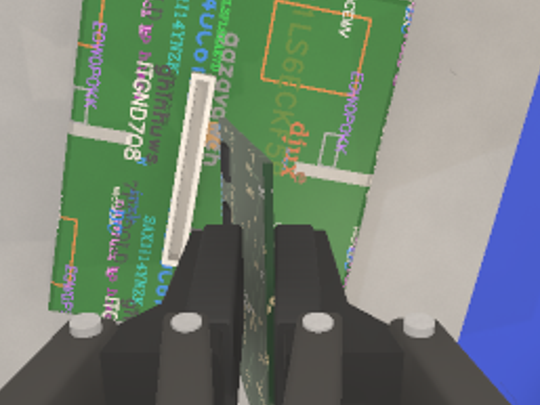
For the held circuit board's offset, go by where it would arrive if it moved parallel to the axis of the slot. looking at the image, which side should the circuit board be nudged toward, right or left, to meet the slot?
left
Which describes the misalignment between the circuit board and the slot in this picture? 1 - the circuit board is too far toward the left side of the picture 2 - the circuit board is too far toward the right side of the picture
2
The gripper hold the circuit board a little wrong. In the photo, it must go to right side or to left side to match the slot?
Left side
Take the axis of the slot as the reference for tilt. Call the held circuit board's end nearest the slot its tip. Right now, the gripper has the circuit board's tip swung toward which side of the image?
Left
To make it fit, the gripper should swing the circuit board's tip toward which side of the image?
Right
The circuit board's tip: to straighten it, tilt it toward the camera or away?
Toward, by 5.0°.
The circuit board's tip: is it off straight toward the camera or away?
Away, by 5.0°.
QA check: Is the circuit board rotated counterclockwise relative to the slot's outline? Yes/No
Yes
